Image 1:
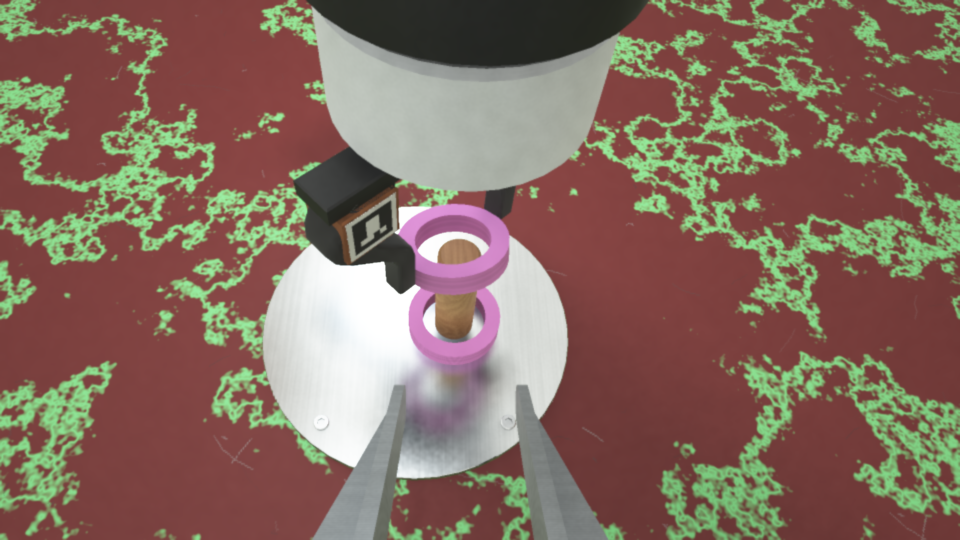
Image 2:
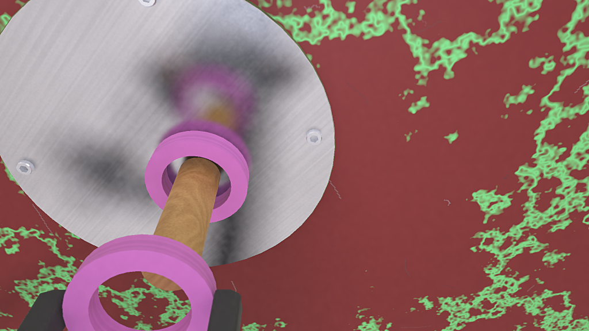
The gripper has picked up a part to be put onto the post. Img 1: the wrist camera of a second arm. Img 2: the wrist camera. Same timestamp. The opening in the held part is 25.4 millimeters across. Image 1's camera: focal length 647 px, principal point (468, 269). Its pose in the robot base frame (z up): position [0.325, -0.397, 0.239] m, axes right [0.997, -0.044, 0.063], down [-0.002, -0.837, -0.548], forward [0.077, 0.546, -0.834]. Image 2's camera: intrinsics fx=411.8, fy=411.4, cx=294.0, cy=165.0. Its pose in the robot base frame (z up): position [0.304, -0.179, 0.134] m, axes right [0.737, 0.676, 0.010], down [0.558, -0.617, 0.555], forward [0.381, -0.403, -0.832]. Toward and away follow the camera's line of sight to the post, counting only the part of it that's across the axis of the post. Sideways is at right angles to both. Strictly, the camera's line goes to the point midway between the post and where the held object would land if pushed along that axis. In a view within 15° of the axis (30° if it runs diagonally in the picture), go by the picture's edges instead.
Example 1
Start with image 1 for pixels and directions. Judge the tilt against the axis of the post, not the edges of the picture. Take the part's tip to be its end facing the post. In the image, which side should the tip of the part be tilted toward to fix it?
Left
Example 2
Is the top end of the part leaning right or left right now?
Left
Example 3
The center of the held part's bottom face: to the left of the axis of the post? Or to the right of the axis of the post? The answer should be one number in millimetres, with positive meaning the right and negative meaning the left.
-2.0
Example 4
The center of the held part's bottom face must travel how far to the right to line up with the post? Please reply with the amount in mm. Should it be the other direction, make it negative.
2.0
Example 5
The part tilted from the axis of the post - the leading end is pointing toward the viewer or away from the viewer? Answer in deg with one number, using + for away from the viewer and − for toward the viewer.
-13
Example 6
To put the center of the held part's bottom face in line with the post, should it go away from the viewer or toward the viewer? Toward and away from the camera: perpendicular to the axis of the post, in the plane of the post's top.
Away
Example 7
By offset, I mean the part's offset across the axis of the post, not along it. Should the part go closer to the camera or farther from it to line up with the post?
Farther
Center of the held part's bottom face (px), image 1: (453, 256)
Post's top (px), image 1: (459, 254)
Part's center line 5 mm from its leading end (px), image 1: (453, 244)
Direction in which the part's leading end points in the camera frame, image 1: [0.02, 0.73, 0.68]
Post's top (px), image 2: (168, 275)
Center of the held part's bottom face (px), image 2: (147, 293)
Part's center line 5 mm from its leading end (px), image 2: (143, 305)
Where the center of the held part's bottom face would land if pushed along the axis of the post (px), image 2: (152, 278)
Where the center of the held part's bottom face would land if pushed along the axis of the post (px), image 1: (453, 264)
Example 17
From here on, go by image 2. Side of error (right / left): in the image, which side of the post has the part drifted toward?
Left
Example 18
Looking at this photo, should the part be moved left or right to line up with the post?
It should be moved right.
